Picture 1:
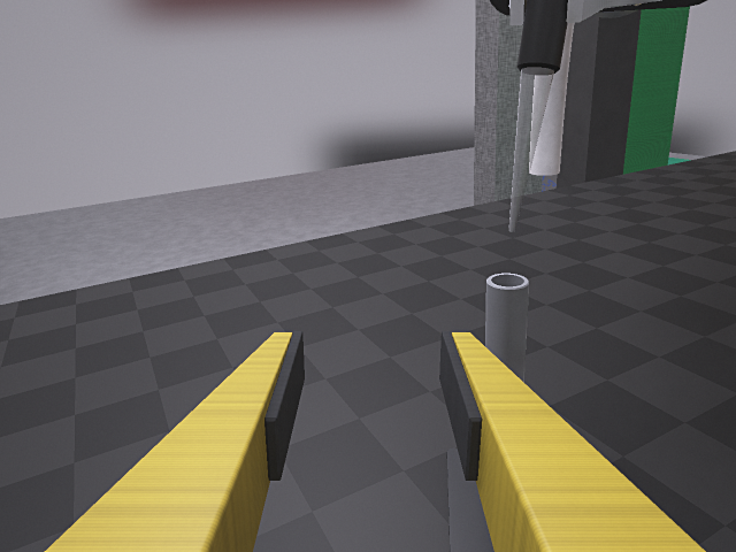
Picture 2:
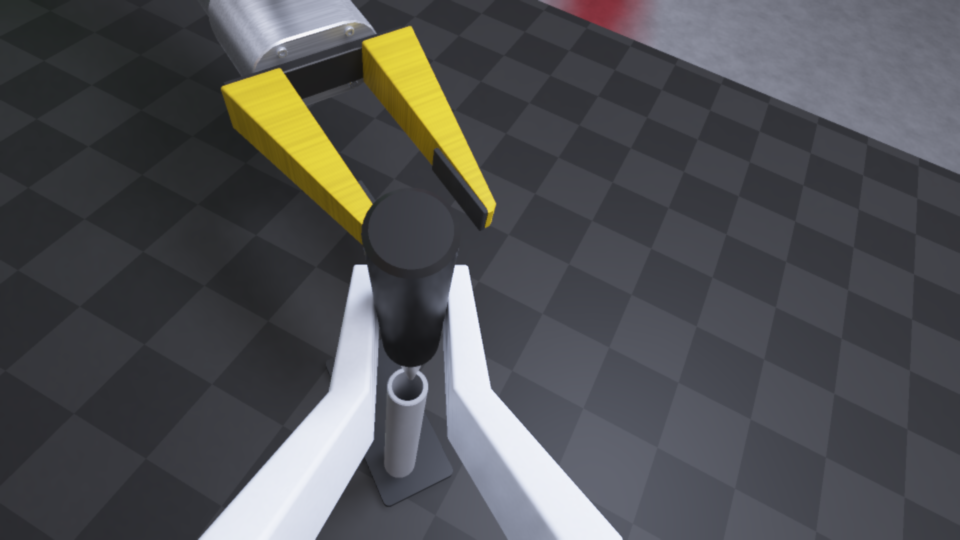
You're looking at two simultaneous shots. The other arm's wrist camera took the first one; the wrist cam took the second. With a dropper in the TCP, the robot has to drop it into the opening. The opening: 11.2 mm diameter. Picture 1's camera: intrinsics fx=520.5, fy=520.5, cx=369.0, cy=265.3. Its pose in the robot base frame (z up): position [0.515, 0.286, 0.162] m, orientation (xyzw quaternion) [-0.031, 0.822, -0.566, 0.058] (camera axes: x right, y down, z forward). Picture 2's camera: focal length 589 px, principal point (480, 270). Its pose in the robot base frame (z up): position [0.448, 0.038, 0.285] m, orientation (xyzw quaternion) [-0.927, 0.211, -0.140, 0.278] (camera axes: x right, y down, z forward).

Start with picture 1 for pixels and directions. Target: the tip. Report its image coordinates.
(511, 231)
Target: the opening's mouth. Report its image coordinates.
(507, 280)
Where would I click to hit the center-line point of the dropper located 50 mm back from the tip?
(535, 81)
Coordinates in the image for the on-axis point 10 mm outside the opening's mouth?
(508, 253)
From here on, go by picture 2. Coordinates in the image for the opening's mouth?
(407, 386)
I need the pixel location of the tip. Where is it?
(411, 376)
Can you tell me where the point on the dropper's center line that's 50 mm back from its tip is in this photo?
(411, 343)
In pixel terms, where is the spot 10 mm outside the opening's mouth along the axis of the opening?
(408, 373)
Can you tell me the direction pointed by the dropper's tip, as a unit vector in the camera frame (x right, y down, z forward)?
[-0.11, 0.34, 0.94]
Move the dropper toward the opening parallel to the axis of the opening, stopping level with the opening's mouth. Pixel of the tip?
(408, 396)
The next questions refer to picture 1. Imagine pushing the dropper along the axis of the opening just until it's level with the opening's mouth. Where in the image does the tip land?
(510, 276)
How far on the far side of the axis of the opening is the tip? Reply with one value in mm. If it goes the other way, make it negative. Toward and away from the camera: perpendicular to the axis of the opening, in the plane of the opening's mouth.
+4.1
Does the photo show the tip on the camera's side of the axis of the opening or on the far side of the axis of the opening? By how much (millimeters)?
far side, 4.1 mm
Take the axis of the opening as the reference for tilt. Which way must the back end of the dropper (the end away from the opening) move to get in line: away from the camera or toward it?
Toward it
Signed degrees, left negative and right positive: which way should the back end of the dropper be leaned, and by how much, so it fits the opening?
-6.8°
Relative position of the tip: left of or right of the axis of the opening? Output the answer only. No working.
right
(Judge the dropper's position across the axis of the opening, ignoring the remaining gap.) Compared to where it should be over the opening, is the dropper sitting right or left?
right
